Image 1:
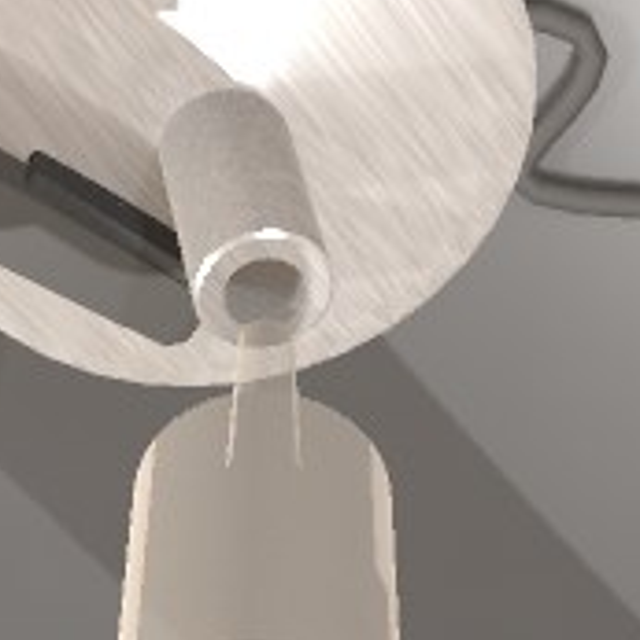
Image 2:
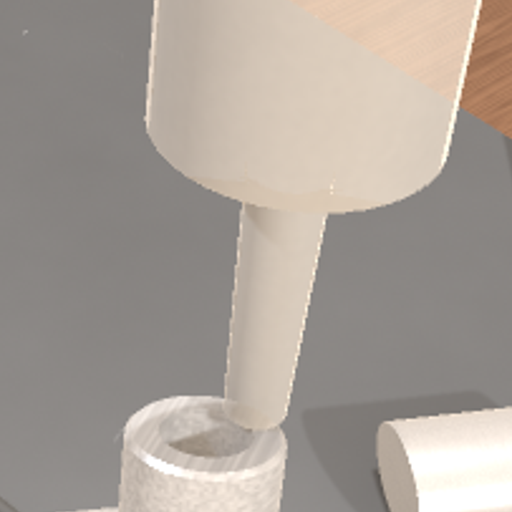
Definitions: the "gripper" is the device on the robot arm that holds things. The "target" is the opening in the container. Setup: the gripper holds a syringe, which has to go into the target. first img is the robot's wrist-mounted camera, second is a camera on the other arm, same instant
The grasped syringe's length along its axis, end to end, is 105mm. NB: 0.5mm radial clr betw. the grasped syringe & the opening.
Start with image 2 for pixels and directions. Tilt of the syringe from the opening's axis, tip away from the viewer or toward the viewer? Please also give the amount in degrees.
Away, 13°
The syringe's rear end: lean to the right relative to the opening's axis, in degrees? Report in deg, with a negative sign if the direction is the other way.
1
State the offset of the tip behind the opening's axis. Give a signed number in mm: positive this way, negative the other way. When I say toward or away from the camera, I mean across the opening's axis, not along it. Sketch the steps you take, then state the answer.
Image 2: tip at (254,408), opening at (206,432)
Image 1: tip at (266,343), opening at (264,293)
Let g be the gap along the axis, d the offset away from image 2's camera, and s the offset to the right in image 2
s ≈ 3.1 mm
In image 2 it looks 2.0 mm out along the axis: 0.87 g + 0.5 d - 0.01 s = 2.0
In image 1 it looks -0.9 mm across the axis (right is positive): 0.56 d - 0.83 s = -0.9
Solving: g = 0.6 mm, d = 3.0 mm
So: 3.0
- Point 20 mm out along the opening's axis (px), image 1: (310,459)
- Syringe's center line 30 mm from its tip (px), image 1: (261,562)
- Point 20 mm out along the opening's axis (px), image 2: (234,150)
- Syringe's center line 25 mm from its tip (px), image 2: (301,89)
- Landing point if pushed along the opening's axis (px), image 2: (254,415)
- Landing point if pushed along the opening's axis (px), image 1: (265,339)
